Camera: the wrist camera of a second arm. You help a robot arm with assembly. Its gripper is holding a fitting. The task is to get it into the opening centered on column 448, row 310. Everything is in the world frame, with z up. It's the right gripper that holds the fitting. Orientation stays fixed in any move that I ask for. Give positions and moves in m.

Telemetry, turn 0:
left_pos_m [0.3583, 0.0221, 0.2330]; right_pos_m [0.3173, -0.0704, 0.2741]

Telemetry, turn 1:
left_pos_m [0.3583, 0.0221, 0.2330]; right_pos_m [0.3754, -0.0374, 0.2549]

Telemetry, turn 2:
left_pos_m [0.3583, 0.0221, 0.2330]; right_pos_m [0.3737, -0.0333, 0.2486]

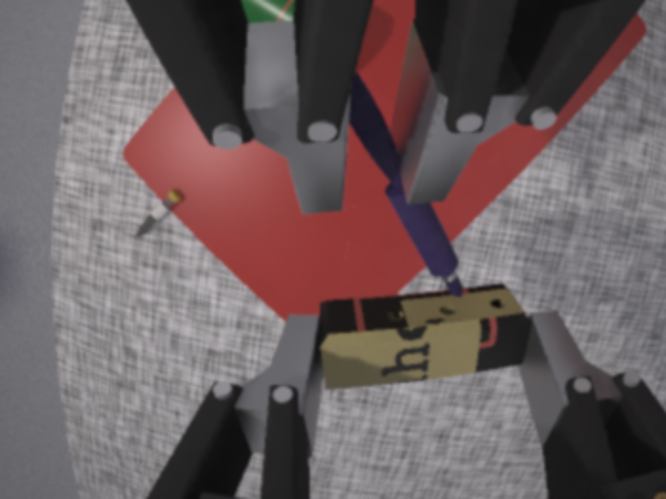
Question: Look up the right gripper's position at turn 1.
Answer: [0.3754, -0.0374, 0.2549]
